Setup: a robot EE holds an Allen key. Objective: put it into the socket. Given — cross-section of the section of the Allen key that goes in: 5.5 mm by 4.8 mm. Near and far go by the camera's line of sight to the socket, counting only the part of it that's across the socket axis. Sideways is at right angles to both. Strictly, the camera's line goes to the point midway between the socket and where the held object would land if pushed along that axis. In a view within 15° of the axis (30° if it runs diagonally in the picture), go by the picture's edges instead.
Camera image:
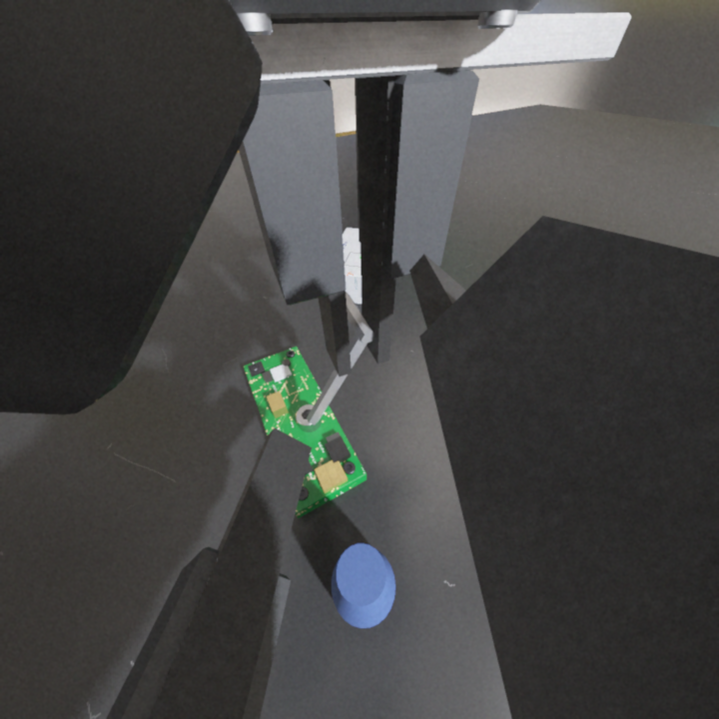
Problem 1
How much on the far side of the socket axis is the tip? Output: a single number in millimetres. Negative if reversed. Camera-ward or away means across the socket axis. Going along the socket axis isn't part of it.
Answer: -7

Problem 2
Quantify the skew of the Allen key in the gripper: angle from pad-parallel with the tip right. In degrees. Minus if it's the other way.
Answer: -27

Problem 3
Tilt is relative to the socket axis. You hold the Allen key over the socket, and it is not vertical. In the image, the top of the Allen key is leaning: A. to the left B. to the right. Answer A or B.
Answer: B

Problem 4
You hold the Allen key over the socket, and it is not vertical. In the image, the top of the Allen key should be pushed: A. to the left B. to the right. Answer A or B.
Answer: A

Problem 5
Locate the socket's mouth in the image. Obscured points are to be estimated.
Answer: (307, 414)

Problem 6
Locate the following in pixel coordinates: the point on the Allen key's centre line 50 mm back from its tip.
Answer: (359, 340)

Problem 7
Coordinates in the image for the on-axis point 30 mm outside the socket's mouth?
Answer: (295, 375)

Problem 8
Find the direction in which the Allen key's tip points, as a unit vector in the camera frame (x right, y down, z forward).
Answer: [-0.43, 0.68, 0.60]

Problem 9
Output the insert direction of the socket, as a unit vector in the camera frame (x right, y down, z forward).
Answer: [0.02, 0.66, 0.75]

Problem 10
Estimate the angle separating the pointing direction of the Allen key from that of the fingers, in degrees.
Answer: 28°

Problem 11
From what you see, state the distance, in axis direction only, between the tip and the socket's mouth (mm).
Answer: 6 mm

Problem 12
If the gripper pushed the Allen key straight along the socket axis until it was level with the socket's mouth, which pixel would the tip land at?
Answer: (313, 426)

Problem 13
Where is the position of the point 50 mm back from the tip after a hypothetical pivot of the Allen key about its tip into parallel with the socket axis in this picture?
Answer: (288, 340)

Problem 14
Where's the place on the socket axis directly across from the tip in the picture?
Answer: (305, 408)

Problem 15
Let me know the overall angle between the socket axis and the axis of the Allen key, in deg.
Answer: 28°
